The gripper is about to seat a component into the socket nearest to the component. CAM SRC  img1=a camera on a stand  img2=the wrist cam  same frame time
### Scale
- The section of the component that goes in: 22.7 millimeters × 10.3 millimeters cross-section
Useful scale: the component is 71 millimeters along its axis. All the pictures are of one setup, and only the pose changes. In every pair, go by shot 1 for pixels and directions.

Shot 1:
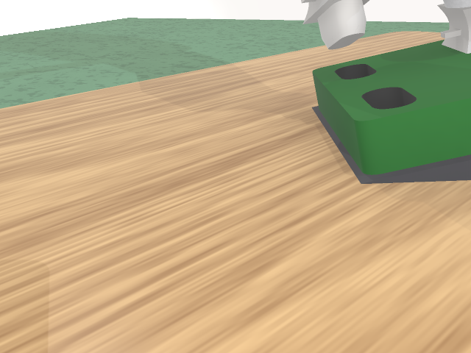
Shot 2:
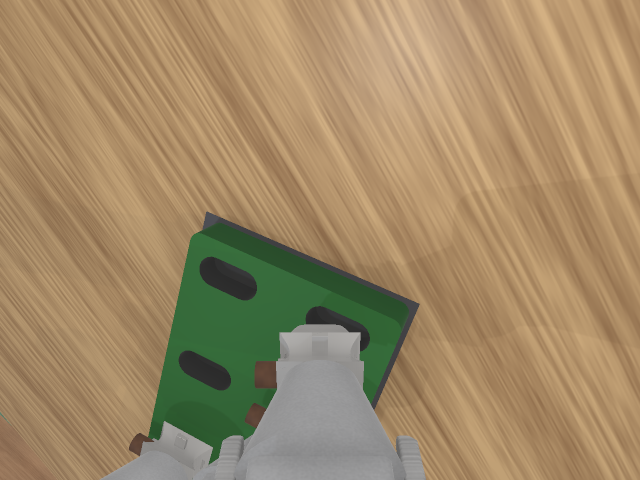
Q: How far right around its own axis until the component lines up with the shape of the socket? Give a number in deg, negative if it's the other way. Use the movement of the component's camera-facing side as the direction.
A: -16
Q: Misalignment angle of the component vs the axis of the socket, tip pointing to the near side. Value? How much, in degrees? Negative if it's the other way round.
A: 20
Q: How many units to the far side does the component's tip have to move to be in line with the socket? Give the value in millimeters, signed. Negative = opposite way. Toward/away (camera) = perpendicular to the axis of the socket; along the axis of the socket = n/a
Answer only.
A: 3.5
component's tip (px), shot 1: (345,41)
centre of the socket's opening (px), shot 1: (354,71)
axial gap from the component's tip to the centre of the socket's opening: 11.3 mm

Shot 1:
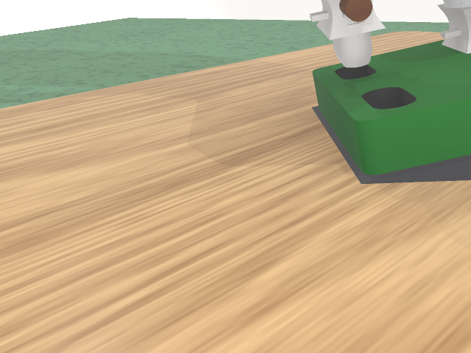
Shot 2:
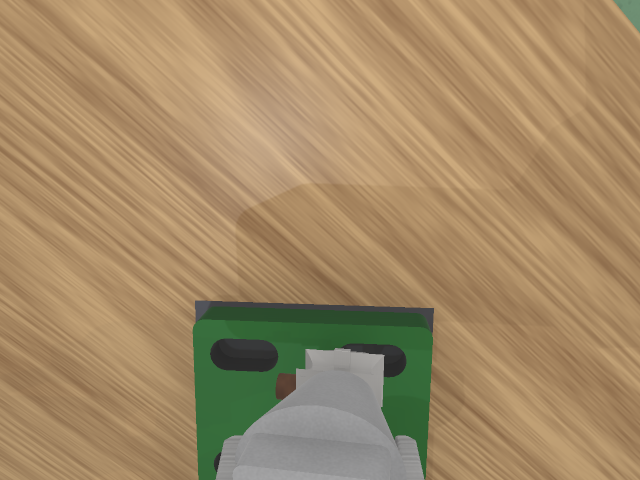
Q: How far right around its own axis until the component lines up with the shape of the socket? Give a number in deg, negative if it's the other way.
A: 0
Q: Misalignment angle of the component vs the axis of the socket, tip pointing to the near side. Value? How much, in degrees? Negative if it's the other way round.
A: -5
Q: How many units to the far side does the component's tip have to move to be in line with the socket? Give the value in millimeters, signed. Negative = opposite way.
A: 8.0
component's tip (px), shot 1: (353,60)
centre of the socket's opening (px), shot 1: (354,71)
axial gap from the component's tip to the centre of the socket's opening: 5.5 mm

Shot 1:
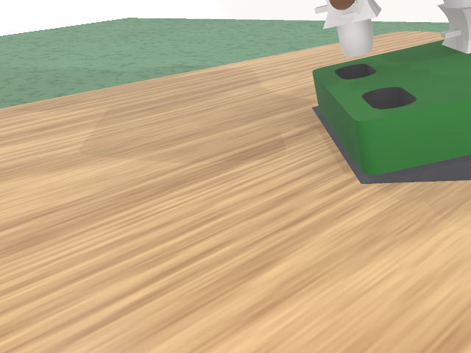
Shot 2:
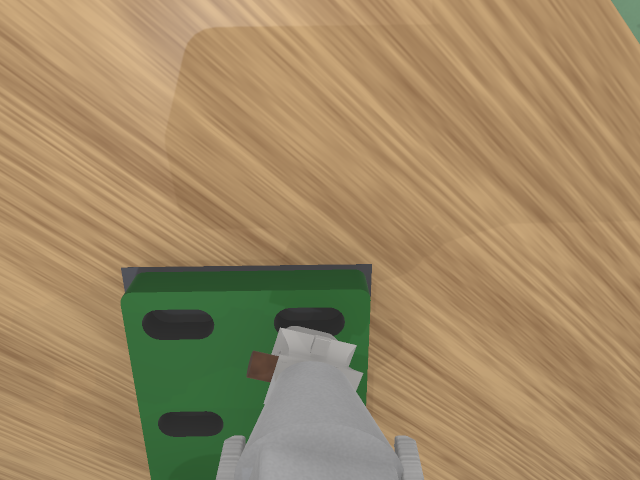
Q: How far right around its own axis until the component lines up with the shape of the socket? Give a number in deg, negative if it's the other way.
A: 17
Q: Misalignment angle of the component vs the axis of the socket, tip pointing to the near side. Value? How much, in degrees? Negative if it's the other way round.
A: 2
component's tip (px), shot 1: (359,51)
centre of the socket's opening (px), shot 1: (354,71)
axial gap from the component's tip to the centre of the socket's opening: 6.5 mm

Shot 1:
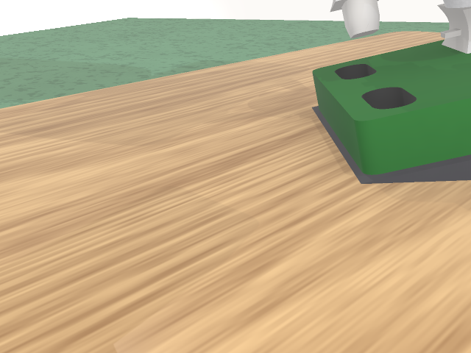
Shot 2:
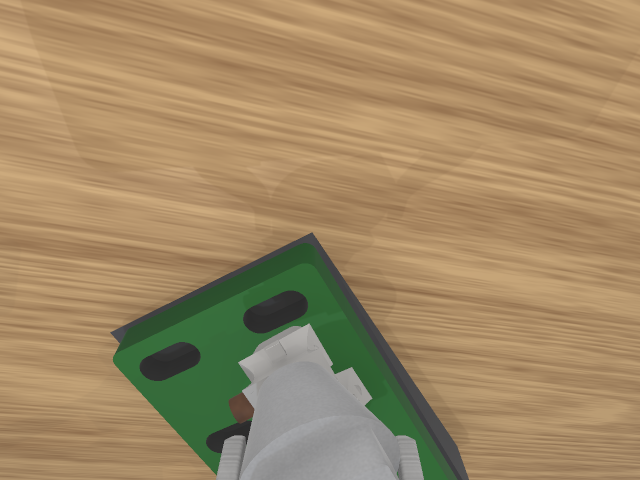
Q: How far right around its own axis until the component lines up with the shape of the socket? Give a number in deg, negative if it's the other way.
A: 3
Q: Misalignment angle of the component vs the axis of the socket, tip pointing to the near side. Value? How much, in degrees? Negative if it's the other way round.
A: 13
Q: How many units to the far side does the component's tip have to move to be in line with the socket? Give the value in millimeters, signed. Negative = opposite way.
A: -0.9
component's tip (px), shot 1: (364,34)
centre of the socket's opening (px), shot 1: (354,71)
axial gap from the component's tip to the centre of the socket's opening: 12.0 mm

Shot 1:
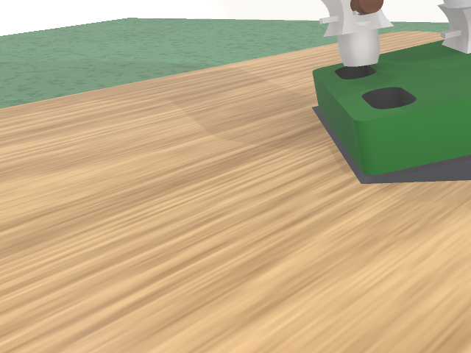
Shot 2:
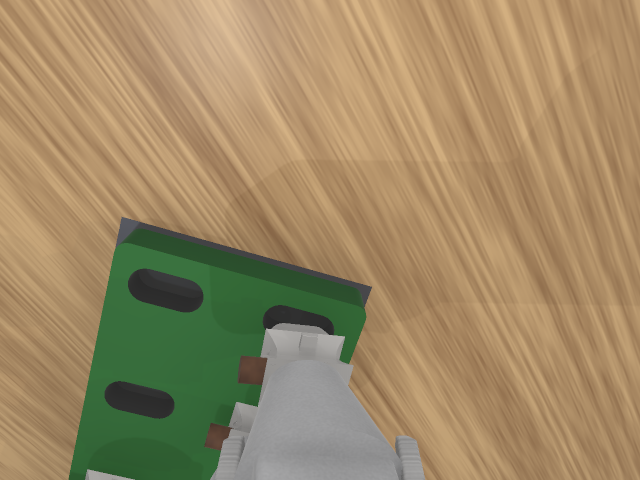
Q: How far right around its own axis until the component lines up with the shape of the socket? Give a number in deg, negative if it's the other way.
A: -6
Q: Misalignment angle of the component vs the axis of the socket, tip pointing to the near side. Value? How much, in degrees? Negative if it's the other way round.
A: 8
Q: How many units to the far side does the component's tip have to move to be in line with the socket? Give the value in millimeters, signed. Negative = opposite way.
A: -0.8
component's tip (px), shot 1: (360,64)
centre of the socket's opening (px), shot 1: (354,71)
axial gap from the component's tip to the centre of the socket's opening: 1.9 mm
